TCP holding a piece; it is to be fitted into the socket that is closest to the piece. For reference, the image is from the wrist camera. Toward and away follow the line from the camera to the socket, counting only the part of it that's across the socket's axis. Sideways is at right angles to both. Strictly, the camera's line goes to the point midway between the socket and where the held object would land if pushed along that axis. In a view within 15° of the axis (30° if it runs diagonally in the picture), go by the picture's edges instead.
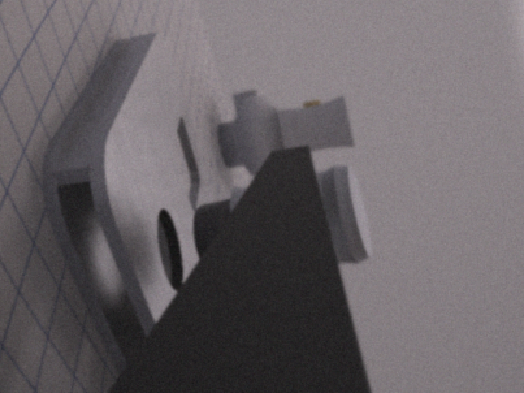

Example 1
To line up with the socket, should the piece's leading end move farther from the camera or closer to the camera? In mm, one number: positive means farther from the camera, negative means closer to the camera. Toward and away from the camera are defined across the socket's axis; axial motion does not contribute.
+0.2
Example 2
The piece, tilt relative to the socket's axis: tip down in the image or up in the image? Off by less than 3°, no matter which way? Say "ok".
ok
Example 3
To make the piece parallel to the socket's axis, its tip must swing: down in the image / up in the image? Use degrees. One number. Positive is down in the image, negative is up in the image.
-1
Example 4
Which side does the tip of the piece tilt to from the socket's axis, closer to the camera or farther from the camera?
Farther
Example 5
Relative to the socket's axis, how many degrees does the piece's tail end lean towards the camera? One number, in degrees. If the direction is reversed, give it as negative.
+8
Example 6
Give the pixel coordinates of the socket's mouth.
[170, 249]
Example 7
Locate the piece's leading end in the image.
[207, 242]
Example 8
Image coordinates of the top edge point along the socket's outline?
[163, 208]
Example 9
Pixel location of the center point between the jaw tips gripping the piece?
[307, 212]
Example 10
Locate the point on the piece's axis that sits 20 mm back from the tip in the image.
[289, 226]
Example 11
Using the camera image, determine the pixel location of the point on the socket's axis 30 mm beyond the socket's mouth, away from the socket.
[295, 228]
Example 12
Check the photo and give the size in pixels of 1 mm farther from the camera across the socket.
1.1
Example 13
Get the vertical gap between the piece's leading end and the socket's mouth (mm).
9.1
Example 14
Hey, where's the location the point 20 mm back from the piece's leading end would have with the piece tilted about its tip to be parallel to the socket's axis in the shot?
[291, 227]
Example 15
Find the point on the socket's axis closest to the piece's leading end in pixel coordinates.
[207, 244]
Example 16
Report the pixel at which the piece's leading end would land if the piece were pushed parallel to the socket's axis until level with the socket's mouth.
[170, 247]
